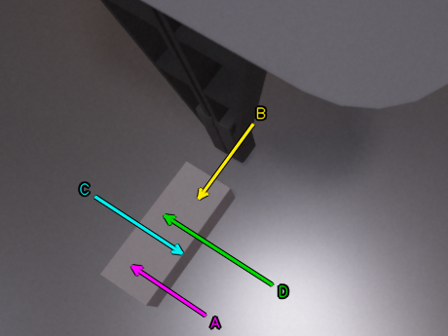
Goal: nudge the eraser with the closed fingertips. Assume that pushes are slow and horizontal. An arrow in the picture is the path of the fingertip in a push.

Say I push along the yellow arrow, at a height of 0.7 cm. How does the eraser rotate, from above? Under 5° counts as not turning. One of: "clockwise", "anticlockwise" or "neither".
neither
